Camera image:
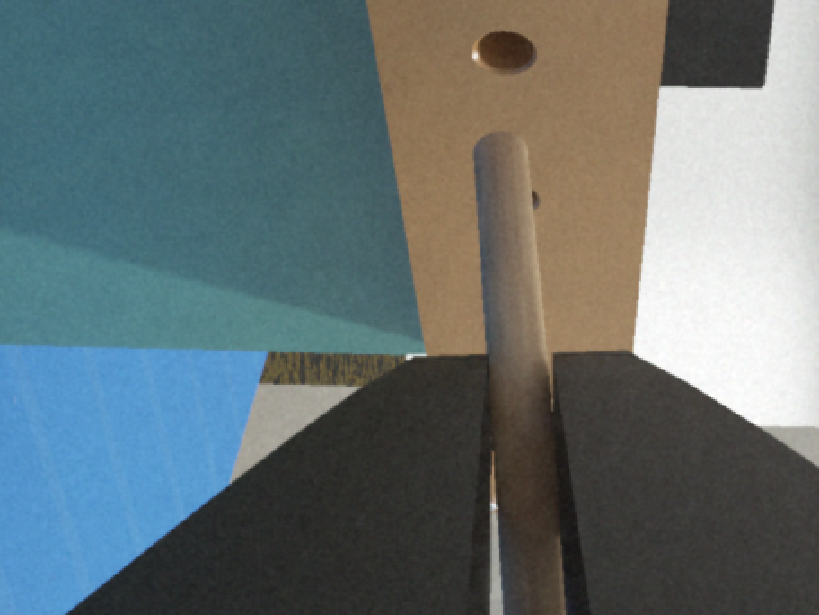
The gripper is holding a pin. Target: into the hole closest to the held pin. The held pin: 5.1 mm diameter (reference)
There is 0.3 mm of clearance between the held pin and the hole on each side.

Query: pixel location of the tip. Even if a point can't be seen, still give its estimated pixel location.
[500, 147]
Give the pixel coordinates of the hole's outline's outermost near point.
[505, 33]
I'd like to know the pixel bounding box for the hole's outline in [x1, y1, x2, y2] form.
[476, 33, 533, 72]
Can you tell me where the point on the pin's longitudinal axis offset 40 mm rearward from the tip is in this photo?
[529, 511]
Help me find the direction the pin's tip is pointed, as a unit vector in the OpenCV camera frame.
[-0.07, -0.81, 0.59]
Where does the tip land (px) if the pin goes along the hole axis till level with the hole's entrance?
[505, 57]
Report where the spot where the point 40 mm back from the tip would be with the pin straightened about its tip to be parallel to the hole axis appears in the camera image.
[477, 543]
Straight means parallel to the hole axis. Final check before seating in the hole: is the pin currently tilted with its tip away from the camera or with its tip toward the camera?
It is tilted with its tip 9° away from the camera.
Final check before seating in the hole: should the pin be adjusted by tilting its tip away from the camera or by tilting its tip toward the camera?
It should be adjusted by tilting its tip 9° toward the camera.
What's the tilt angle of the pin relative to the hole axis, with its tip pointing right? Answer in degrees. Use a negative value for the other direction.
-6
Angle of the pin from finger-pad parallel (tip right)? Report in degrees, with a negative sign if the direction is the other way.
-2
